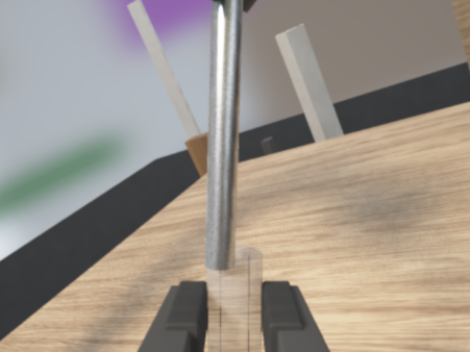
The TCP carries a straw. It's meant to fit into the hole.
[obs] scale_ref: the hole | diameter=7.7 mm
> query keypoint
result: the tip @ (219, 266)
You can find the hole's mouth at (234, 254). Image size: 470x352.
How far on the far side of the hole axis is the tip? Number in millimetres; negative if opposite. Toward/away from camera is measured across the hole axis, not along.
-9.6

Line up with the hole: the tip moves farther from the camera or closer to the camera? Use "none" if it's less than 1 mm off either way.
Farther

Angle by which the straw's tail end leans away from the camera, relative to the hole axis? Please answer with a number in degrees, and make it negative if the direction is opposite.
5

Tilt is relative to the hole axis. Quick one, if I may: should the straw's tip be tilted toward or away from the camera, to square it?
Away

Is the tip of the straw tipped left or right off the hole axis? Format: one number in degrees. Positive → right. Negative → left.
-2

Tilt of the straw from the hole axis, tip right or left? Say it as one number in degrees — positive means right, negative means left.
-2

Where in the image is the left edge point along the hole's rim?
(219, 254)

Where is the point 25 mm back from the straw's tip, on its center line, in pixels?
(222, 160)

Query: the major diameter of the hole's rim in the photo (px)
30

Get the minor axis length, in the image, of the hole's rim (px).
10

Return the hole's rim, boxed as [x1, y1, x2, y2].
[219, 249, 249, 259]

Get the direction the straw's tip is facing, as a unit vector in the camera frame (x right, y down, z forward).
[-0.03, 1.00, 0.09]

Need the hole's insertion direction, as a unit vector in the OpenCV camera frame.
[0.00, 0.98, 0.19]

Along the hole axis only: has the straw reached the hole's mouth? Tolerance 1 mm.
Yes

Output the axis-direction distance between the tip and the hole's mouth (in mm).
0.5

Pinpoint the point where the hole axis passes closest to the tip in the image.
(234, 252)

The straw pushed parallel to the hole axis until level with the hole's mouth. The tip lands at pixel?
(219, 268)
